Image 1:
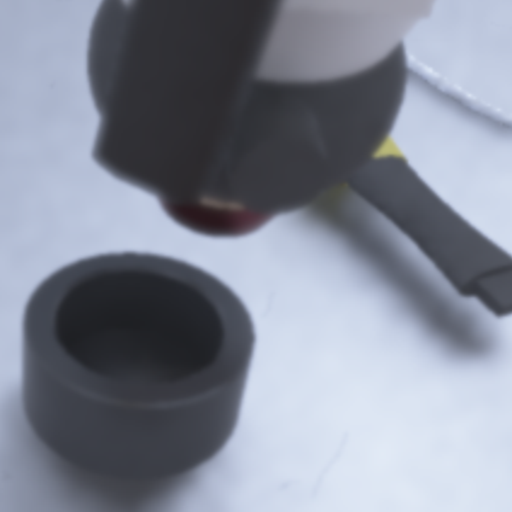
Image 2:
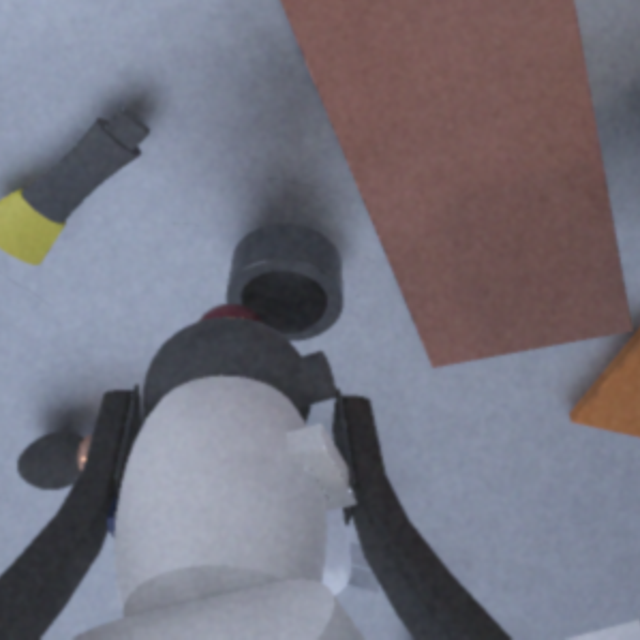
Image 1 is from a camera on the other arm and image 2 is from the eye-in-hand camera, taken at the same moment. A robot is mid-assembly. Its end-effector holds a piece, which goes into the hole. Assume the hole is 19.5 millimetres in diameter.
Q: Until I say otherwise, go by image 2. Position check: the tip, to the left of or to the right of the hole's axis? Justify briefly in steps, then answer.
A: Tip at [230, 327], hole at [284, 303]
Gap along the axis ≈ 11.5 mm
Pushed straight in, it lands at [236, 287]
Its miss has a component of 48.6 px to the left
Scale that way ≈ 4.45 px/mm
Offset = 48.6 / 4.45 = 10.9 mm
=> Left
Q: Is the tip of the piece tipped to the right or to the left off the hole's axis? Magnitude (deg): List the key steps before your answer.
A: Tip at [230, 327]
50 mm back along its center line: [219, 577]
If it were straight, that would be at [191, 587]
The difference has a component of 26.7 px to the right
At about 6.77 px/mm, that's 26.7 / 6.77 = 3.9 mm
Its tail end leans asin(3.9 / 50) = 4° that way, so its tip points to the left
=> Left, 4 deg
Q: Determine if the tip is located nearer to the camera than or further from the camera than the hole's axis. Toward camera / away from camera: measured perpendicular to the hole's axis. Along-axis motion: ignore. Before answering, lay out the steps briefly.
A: Image 2: tip at [230, 327], hole at [284, 303]
Image 1: tip at [215, 197], hole at [140, 321]
Let g be the gap along the axis, d the offset away from image 2's camera, and s the offset to the right in image 2
s ≈ -10.9 mm
In image 2 it looks 5.8 mm out along the axis: 0.73 g + 0.68 d + 0.03 s = 5.8
In image 1 it looks 6.8 mm across the axis (right is positive): -0.94 d - 0.33 s = 6.8
Solving: g = 11.6 mm, d = -3.4 mm
=> Nearer
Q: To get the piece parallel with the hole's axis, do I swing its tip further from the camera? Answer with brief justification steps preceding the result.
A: Tip at [230, 327]
50 mm back along its center line: [219, 577]
If it were straight, that would be at [191, 587]
The difference has a component of 11.1 px nearer to the camera
At about 3.15 px/mm, that's 11.1 / 3.15 = 3.5 mm
Its tail end leans asin(3.5 / 50) = 4° that way, so its tip points further from the camera
=> No
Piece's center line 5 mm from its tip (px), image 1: [223, 162]
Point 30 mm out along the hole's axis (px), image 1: [168, 80]
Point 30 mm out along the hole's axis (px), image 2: [275, 421]
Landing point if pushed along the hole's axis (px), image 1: [201, 277]
